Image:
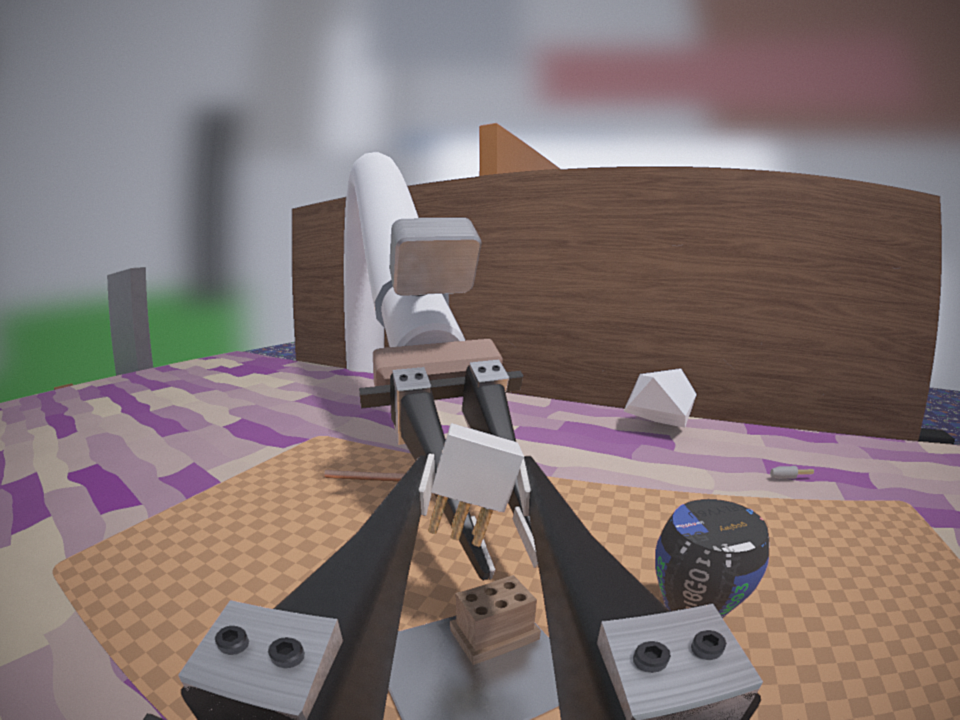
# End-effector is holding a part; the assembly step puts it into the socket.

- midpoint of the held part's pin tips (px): (454, 533)
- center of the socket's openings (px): (496, 596)
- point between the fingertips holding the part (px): (475, 465)
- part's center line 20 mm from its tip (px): (471, 483)
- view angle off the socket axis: 47°
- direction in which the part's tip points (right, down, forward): [-0.30, 0.95, 0.04]
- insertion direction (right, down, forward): [-0.01, 0.98, 0.20]
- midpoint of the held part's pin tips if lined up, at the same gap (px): (497, 543)
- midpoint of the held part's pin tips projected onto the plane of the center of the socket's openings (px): (456, 586)

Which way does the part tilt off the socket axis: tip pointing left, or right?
left

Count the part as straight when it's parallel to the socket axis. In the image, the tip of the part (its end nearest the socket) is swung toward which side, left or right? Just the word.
left

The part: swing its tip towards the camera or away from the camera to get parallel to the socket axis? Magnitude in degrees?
9° away

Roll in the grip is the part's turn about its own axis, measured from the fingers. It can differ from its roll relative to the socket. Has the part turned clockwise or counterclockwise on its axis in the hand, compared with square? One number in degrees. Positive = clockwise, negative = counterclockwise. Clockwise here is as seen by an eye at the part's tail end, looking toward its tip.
-1

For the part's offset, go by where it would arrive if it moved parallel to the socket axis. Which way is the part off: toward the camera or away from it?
Away from the camera, 6.3 mm.

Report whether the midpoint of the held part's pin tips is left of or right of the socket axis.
left

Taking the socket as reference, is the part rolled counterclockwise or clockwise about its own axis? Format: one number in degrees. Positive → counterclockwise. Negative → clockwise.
-26

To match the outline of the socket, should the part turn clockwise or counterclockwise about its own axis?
counterclockwise
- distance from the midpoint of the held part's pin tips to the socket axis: 16.2 mm
